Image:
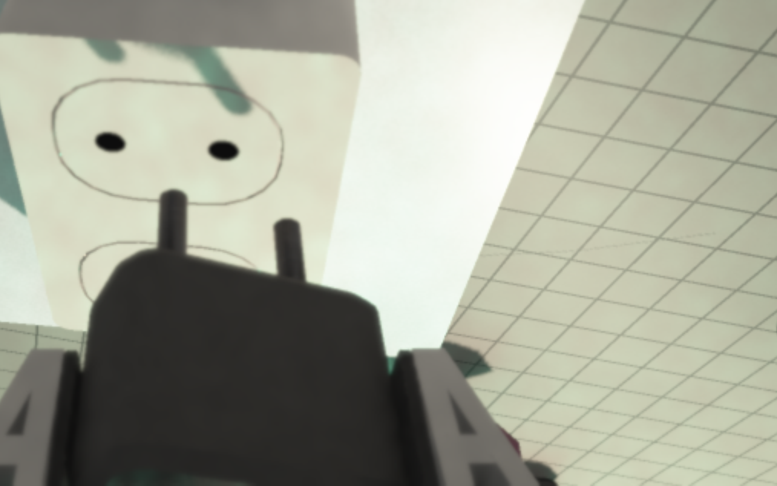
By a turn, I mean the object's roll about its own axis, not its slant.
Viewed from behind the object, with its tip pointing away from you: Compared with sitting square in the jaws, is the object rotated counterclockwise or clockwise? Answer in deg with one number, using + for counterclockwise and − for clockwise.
-22.5
